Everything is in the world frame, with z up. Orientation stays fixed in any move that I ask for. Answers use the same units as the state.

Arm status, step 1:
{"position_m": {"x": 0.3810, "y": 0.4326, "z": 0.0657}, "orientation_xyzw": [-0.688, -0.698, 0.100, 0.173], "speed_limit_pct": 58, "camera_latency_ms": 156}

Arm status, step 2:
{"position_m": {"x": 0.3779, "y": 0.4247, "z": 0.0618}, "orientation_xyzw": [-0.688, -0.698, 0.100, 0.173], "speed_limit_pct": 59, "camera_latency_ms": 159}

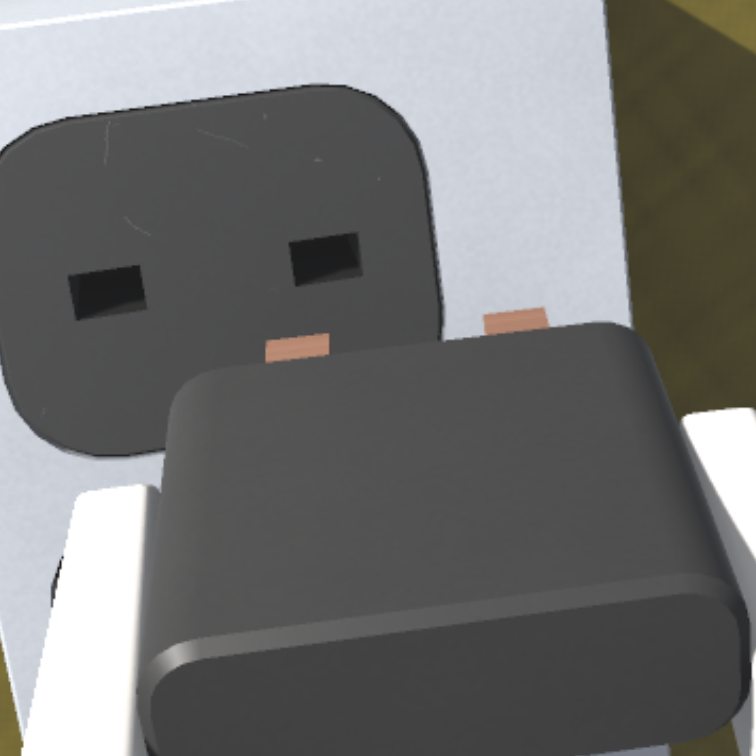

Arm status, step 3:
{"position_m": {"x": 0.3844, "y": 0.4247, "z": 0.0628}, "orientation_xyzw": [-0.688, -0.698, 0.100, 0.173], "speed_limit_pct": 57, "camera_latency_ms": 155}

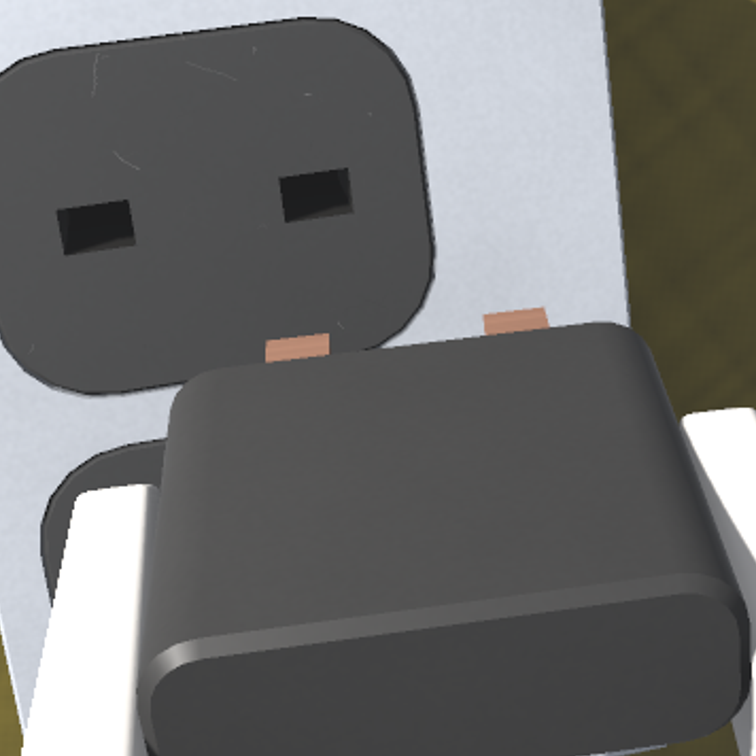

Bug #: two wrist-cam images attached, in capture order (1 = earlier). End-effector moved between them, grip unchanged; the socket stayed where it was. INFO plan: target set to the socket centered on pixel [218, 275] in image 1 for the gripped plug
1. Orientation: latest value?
[-0.688, -0.698, 0.100, 0.173]
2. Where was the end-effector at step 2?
{"x": 0.3779, "y": 0.4247, "z": 0.0618}
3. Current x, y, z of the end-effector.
{"x": 0.3844, "y": 0.4247, "z": 0.0628}
